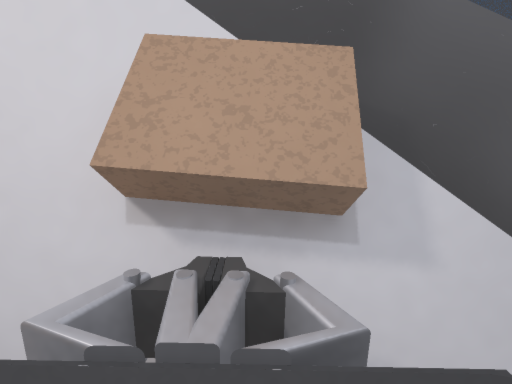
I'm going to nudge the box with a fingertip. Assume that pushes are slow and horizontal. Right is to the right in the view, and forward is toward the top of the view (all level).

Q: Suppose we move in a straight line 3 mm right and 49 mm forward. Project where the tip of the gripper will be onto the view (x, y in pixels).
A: [232, 168]

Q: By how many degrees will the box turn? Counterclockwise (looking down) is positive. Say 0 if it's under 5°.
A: 0

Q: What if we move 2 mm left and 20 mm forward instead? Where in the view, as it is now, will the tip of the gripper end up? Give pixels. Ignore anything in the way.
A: [217, 232]

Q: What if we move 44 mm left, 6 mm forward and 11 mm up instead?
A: [84, 264]
